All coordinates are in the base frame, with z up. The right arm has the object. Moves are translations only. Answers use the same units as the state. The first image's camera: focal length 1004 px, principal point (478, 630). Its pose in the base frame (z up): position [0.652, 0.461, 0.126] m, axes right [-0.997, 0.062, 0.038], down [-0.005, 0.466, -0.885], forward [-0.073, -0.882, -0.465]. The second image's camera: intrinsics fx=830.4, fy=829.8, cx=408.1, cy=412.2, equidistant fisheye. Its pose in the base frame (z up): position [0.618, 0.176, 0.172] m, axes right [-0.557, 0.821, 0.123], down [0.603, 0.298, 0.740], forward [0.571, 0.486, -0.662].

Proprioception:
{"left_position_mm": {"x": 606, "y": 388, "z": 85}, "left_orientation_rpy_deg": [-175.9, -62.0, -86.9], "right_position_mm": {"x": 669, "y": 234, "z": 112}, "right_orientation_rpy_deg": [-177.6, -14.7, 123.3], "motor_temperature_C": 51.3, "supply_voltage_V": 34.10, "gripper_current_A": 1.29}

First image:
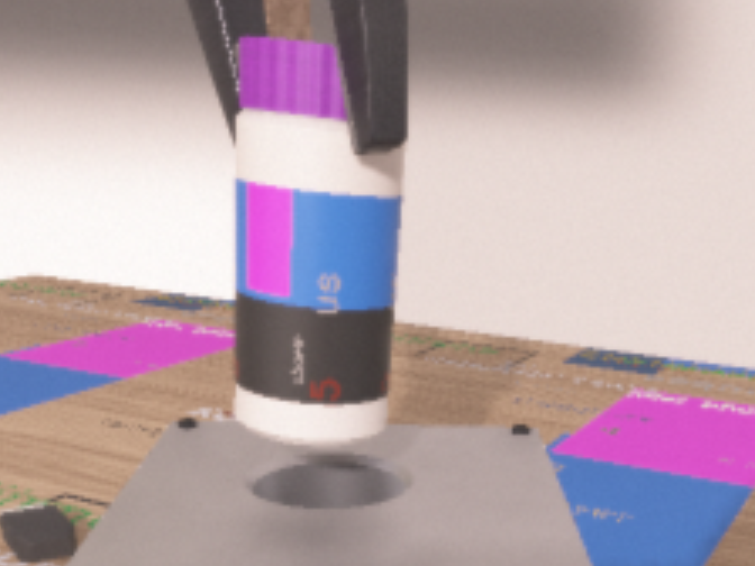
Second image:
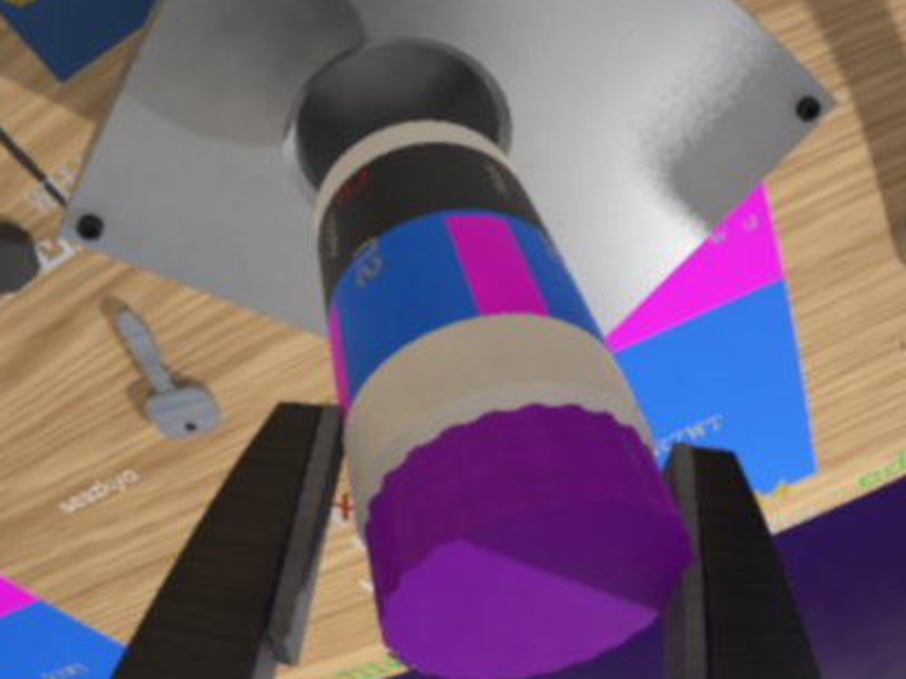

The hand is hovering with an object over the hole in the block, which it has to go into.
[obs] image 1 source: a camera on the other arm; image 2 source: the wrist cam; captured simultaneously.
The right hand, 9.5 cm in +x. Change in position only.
{"x": 95, "y": 0, "z": 0}
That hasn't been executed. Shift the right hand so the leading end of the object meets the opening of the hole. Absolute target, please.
{"x": 666, "y": 230, "z": 98}
